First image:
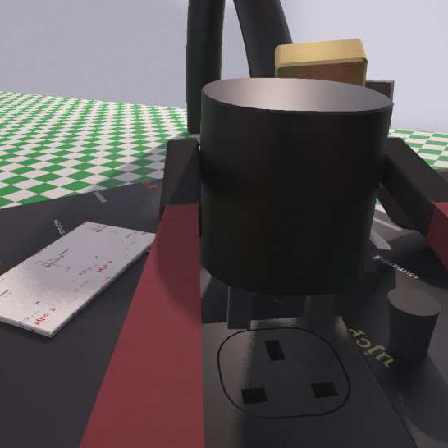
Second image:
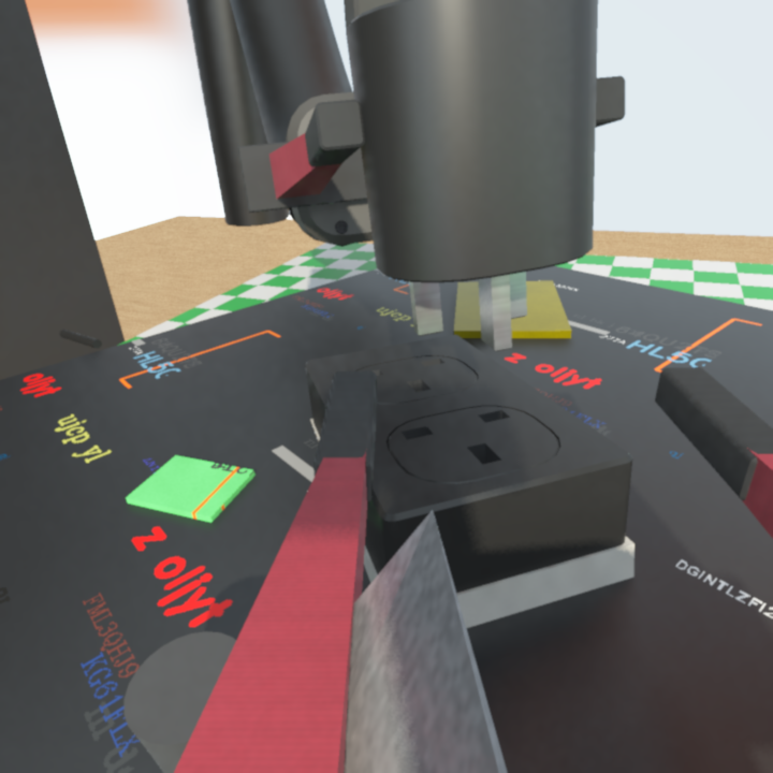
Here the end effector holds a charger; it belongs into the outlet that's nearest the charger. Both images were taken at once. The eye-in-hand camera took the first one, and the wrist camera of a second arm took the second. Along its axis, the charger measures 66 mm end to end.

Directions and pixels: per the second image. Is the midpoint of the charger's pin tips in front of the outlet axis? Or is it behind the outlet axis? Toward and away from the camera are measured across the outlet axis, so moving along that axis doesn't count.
behind

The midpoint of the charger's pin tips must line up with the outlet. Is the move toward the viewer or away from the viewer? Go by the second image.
toward

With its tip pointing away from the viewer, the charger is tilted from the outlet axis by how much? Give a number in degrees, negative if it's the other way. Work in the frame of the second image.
+1.3

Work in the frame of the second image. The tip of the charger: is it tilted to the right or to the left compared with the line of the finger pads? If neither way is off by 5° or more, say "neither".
neither

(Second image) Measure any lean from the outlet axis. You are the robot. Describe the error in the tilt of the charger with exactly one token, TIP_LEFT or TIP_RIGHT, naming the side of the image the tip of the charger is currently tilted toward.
TIP_RIGHT

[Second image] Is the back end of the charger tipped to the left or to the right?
left

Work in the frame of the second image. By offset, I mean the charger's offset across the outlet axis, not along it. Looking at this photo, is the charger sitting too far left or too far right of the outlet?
It's sitting too far right.

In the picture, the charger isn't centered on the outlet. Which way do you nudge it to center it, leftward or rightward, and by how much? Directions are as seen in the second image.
Leftward, 3.9 mm

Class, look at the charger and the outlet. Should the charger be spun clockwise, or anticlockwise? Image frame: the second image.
anticlockwise

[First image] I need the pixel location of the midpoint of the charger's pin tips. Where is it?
(271, 304)

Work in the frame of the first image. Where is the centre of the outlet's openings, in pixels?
(280, 367)

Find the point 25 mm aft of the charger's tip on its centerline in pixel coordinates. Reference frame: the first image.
(278, 232)

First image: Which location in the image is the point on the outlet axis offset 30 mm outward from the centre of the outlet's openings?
(285, 292)

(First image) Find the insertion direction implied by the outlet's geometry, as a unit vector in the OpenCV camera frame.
[0.02, 0.94, 0.34]

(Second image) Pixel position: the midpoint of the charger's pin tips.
(484, 335)

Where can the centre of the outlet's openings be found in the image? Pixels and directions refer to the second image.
(470, 439)

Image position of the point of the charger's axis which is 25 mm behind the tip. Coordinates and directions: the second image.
(478, 227)

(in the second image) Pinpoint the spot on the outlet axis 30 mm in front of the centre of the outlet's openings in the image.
(467, 325)

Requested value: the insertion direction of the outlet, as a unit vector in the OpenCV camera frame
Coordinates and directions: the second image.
[0.08, 0.92, 0.39]

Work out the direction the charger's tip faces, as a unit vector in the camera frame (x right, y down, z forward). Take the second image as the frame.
[0.12, 0.91, 0.40]

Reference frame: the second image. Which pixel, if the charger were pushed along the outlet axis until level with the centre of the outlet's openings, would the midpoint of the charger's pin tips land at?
(486, 434)

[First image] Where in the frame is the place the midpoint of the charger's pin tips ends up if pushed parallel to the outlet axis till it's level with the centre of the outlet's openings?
(267, 370)
